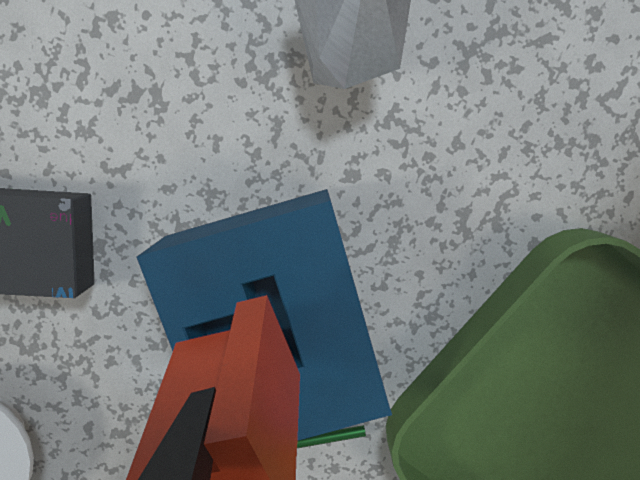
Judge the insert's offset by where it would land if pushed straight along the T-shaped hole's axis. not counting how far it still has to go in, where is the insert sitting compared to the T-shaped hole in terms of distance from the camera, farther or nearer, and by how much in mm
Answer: nearer, 2.7 mm
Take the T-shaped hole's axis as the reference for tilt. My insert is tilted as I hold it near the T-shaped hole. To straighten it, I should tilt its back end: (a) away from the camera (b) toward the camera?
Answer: b
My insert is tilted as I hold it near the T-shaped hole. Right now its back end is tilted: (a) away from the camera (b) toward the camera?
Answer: a
